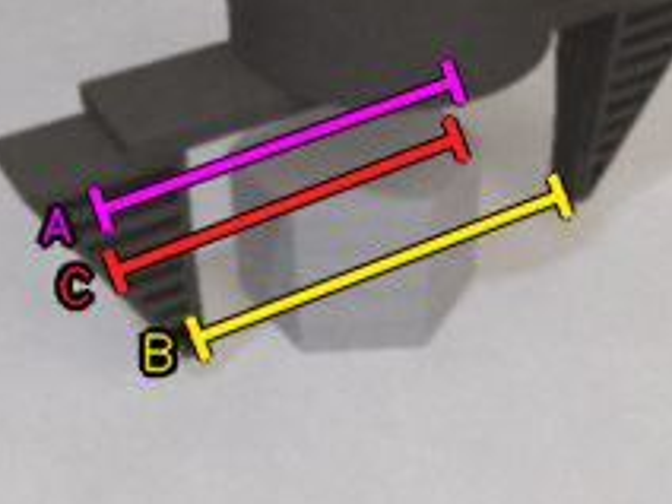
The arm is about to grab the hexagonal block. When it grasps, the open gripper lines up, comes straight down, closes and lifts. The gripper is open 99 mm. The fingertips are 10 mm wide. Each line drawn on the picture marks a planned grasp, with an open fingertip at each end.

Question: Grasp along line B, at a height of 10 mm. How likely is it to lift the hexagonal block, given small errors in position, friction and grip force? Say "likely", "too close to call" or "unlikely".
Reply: likely
